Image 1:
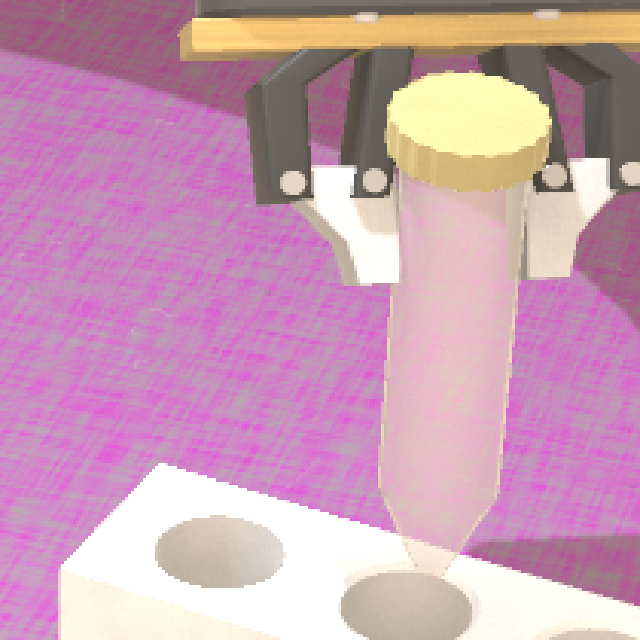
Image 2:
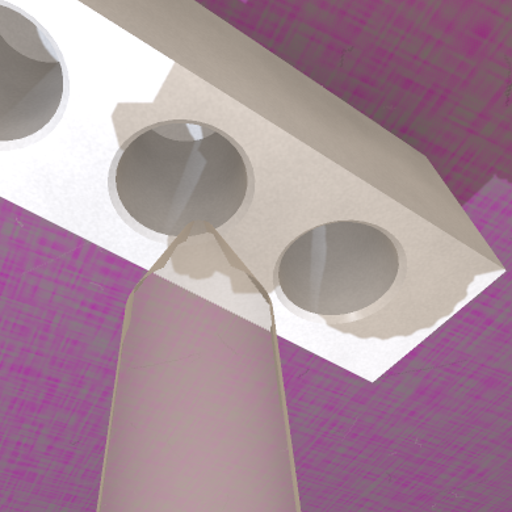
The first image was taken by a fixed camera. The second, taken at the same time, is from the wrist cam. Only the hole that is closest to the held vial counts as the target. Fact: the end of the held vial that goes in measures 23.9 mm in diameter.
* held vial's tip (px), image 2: (199, 232)

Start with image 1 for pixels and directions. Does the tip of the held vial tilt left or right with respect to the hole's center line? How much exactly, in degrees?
0°
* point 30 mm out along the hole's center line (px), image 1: (416, 481)
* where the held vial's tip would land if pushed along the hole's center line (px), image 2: (199, 201)
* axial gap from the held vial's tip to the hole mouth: 11 mm
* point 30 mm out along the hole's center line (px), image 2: (177, 283)
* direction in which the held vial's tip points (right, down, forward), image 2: [0.00, -0.57, 0.82]

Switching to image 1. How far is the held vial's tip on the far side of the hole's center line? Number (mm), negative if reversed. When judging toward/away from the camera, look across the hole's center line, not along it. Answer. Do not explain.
-3
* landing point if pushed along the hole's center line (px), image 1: (427, 613)
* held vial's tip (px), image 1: (430, 569)
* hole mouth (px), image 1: (407, 603)
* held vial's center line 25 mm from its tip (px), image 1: (439, 470)
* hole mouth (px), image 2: (181, 186)

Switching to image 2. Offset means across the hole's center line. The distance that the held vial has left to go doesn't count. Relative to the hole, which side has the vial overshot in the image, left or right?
Right
